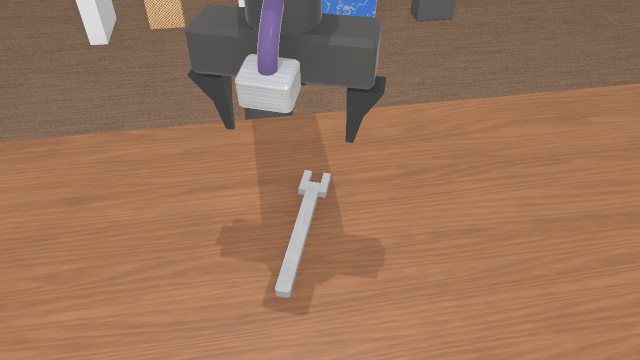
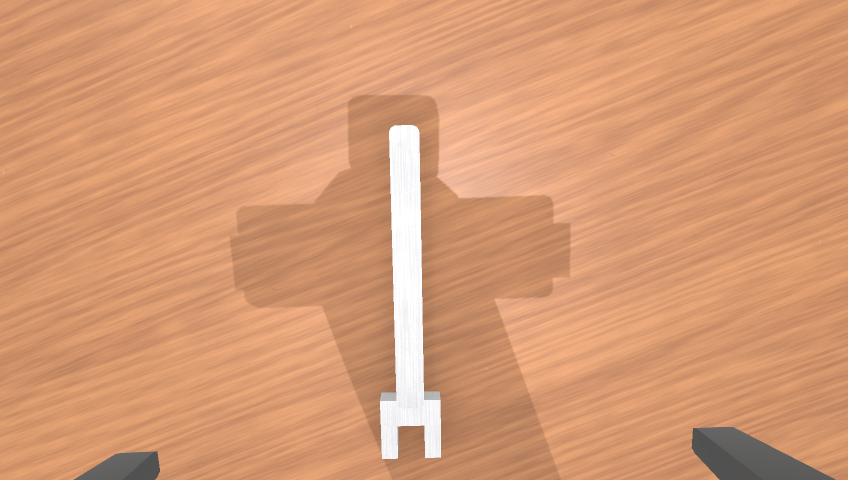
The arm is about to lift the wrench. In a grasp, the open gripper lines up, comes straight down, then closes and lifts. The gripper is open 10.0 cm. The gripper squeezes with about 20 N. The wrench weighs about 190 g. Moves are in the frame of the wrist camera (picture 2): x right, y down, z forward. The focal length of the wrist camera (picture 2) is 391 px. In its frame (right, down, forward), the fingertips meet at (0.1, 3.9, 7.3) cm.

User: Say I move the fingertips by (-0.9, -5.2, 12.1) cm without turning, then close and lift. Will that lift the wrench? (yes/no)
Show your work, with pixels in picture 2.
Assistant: Open fingertips: (306, 217) and (508, 210)
Their height above the table: 0.6 cm
Way in: clear.
The fingers overlap it by 0.3 cm from their tips.
Width at the pads: 1.4 cm
Once gripped, the pads press on it head-on.
Weight: about 190 g
Center of mass: (408, 314), 5.2 cm horizontally from the middle of where it's gripped
The pads can hold that.
Answer: yes

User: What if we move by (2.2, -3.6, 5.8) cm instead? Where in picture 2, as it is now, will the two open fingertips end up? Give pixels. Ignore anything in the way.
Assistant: (341, 256) and (638, 245)

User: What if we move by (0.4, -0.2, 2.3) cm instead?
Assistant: (239, 400) and (643, 383)

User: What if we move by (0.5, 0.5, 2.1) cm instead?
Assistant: (238, 433) and (652, 416)

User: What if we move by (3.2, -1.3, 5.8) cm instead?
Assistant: (371, 325) and (669, 313)

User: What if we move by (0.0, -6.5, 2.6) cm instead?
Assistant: (227, 145) and (623, 131)

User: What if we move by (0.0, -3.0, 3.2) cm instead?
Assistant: (240, 282) and (610, 268)

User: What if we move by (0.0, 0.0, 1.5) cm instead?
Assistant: (204, 422) and (646, 403)
